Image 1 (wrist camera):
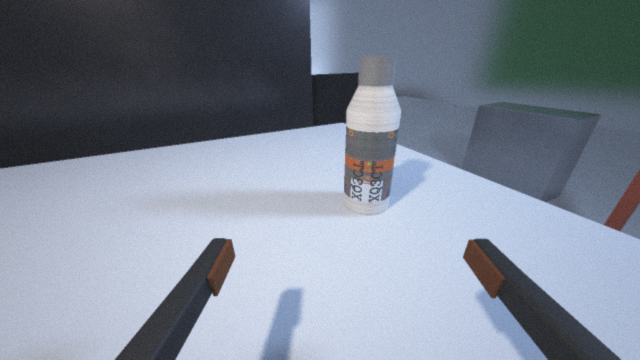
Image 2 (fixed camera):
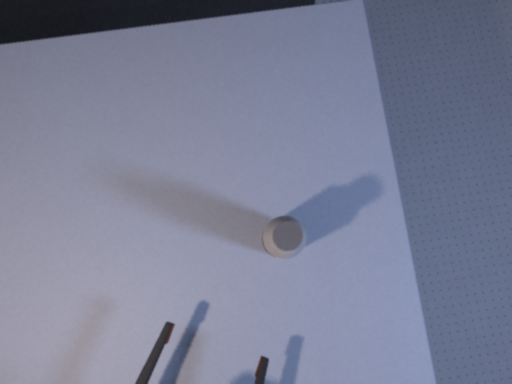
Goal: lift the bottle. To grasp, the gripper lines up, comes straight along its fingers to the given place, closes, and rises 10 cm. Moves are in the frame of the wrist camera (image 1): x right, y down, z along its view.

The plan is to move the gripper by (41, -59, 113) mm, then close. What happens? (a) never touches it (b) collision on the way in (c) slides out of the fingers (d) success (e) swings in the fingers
d

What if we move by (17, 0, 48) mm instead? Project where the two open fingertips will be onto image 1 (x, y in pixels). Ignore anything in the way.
(288, 226) and (446, 226)

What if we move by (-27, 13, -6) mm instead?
(164, 282) and (407, 284)

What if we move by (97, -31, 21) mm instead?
(431, 177) and (627, 176)

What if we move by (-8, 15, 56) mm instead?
(252, 246) and (402, 246)

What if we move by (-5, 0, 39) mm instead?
(250, 229) and (417, 229)

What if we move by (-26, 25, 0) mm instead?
(174, 303) and (404, 305)

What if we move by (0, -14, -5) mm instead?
(230, 217) and (471, 217)

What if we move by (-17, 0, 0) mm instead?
(196, 247) and (425, 247)
